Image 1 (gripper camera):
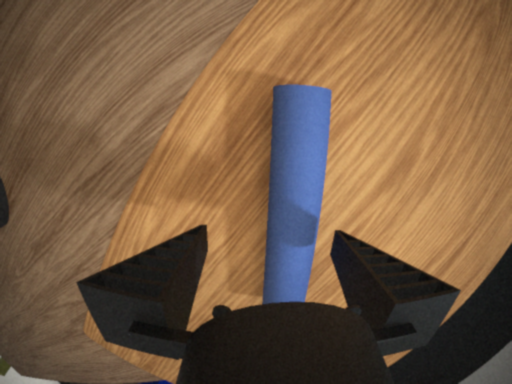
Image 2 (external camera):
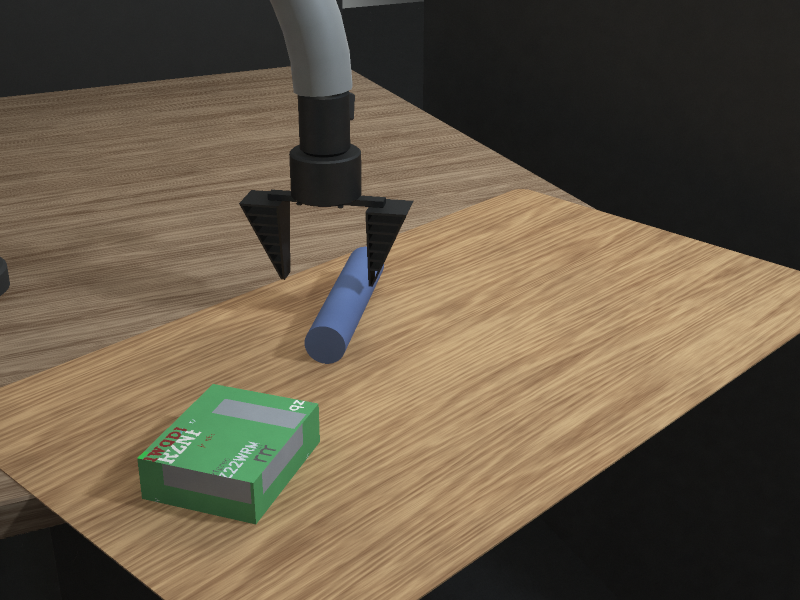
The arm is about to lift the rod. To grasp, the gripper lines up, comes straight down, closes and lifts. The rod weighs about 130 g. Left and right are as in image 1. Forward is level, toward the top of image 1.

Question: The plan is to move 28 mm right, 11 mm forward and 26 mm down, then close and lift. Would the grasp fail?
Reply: No.

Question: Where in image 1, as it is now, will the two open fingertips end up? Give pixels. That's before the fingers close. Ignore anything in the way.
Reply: (258, 204) and (362, 208)

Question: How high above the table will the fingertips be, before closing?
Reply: 11 mm
